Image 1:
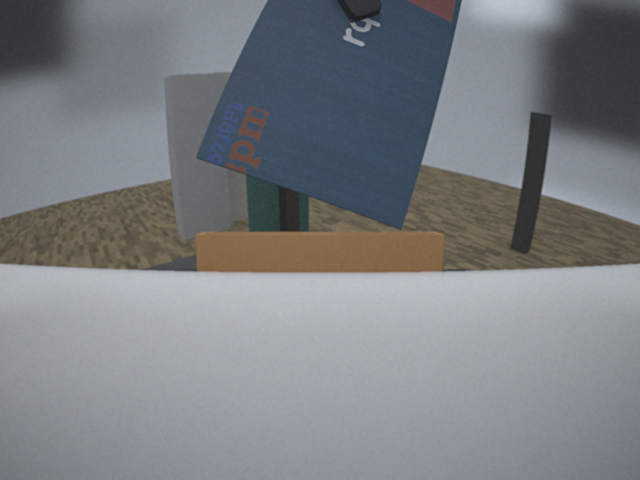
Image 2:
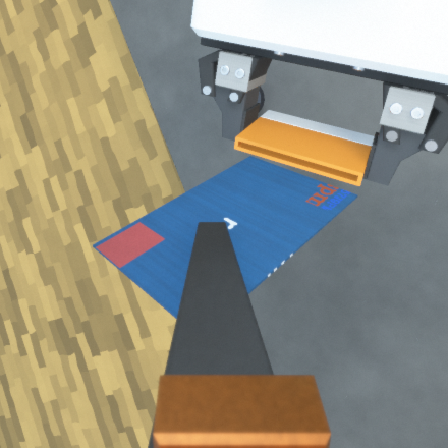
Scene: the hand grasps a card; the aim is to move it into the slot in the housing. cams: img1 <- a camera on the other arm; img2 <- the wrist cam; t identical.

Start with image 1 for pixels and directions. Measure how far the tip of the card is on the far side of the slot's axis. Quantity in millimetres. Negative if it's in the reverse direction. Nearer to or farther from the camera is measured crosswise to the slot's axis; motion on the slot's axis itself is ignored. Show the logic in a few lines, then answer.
Image 1: tip at x=300, y=193, slot at x=320, y=233
Image 2: tip at x=298, y=174, slot at x=294, y=160
Let g be the gap along the axis, d the offset away from image 1's camera, and s the offset to the right in image 1
s ≈ -4.6 mm
In image 1 it looks 9.5 mm out along the axis: 1.0 g + 0.1 d = 9.5
In image 2 it looks 3.9 mm out along the axis: 0.44 g + 0.83 d + 0.34 s = 3.9
Solving: g = 9.3 mm, d = 1.6 mm
Final answer: 1.6
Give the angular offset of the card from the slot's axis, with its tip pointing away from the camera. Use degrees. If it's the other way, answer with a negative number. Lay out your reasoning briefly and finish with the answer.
If it were straight, the card would be seen about 91° from end-on
It's seen about 98° from end-on
Its tail end leans 98 - 91 = 7° away from the camera, so its tip points toward the camera
Final answer: -7
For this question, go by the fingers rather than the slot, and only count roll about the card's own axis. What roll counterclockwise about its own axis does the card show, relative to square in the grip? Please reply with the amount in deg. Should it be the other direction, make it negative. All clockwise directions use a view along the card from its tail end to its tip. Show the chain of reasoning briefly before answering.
Across its tip, its midline runs from x=201, y=159 to x=396, y=228
Square in the fingers, that would run from x=200, y=159 to x=395, y=228
So it's rolled about 2° clockwise
Final answer: -2
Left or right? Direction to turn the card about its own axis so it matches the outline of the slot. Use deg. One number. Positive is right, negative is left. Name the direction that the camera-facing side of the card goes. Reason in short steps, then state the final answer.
Across its tip, its midline runs from x=201, y=159 to x=396, y=228
Matched to the slot, that would run from x=204, y=162 to x=400, y=227
So it's rolled about 8° right
Final answer: -8
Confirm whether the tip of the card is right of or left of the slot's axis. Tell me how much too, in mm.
Left, 4.6 mm
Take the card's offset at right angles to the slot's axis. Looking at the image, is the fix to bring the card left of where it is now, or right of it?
The fix is to bring it right.
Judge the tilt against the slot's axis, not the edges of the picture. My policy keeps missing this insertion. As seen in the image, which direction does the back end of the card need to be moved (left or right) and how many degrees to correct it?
Left, 19 degrees
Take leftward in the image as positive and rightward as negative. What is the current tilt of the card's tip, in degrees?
19°
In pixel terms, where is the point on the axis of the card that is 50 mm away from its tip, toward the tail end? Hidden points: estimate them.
x=360, y=28
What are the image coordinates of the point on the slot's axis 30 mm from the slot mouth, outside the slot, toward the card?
x=320, y=108
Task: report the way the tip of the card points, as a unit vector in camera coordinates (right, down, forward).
[-0.32, 0.95, -0.03]
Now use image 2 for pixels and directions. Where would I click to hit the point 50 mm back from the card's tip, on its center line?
x=219, y=228
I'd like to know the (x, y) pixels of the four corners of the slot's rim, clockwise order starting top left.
x=238, y=140, x=358, y=175, x=356, y=181, x=237, y=146
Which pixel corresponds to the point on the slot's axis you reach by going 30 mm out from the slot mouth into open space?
x=275, y=187
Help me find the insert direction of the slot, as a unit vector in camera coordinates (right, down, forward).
[0.44, -0.28, 0.85]
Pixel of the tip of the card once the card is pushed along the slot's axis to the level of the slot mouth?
x=303, y=166
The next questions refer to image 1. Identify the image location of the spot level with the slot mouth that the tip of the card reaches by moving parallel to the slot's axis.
x=300, y=232
